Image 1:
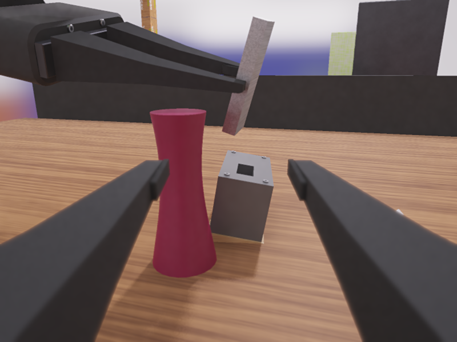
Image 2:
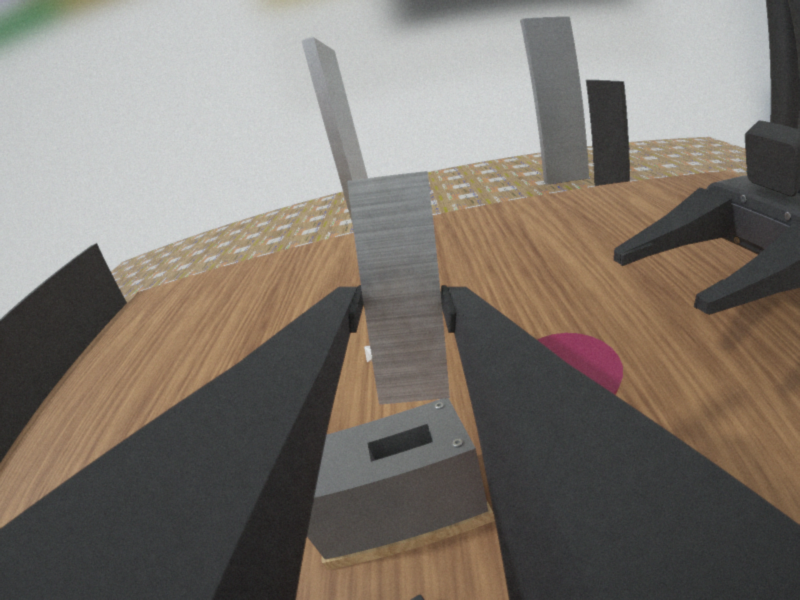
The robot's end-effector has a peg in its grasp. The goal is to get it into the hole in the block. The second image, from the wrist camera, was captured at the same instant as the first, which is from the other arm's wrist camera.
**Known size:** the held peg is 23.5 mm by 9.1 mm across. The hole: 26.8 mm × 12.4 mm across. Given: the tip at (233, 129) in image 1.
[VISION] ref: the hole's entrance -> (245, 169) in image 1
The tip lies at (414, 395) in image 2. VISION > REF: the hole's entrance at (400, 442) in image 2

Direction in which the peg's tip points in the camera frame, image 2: [0.12, 0.97, 0.23]
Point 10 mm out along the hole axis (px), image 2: (393, 424)
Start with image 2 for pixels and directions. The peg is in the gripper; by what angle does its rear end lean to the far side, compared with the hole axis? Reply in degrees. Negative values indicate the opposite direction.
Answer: 6
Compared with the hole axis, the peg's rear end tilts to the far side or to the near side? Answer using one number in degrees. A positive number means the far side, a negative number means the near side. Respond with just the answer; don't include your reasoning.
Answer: 6
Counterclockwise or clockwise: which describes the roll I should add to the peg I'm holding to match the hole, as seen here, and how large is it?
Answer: Counterclockwise, 11°.
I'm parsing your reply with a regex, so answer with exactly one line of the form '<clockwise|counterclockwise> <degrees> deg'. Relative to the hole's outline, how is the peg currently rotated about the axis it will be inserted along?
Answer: clockwise 11 deg
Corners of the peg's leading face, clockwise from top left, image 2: (380, 392), (447, 385), (449, 397), (379, 404)
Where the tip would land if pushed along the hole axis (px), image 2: (432, 455)
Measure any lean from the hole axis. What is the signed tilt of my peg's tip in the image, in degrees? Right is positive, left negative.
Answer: -9°
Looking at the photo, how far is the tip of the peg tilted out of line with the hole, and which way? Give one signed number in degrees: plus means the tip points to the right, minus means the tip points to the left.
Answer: -9°
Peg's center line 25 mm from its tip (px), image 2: (405, 325)
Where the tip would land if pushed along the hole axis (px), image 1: (226, 170)
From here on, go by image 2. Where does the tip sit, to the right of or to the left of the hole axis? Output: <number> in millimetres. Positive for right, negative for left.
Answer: 10.6
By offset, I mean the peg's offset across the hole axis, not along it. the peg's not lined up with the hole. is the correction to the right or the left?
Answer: to the left
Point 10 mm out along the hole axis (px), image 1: (247, 156)
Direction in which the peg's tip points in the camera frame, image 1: [-0.25, 0.86, 0.44]
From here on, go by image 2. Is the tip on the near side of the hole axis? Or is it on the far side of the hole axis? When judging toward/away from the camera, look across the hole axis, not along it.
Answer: Near side
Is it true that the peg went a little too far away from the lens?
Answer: No
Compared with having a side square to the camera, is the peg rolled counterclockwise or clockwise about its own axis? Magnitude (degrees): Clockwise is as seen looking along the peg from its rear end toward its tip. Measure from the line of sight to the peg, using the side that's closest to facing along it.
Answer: 3° clockwise
